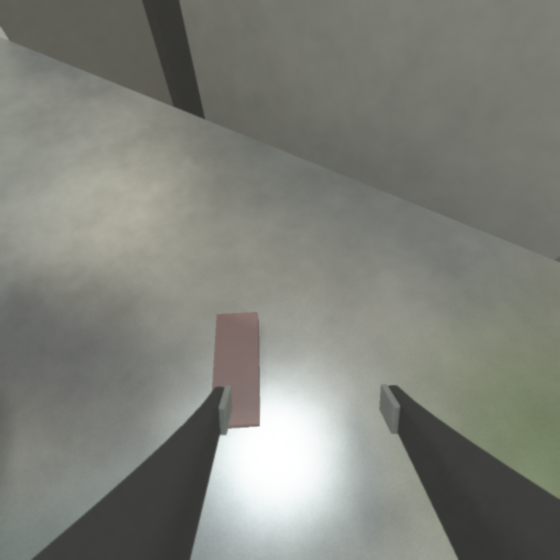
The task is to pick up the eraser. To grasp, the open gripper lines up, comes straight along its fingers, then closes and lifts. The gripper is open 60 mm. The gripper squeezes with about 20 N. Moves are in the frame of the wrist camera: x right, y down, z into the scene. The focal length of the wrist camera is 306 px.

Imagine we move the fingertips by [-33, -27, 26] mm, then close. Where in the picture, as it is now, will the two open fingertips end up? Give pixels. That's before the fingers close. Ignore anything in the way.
[174, 322] and [295, 321]

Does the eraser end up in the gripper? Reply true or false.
false

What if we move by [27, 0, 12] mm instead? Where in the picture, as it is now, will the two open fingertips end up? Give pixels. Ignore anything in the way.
[297, 387] and [432, 386]

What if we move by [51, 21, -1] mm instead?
[358, 450] and [507, 449]

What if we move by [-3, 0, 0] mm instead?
[225, 398] and [373, 396]
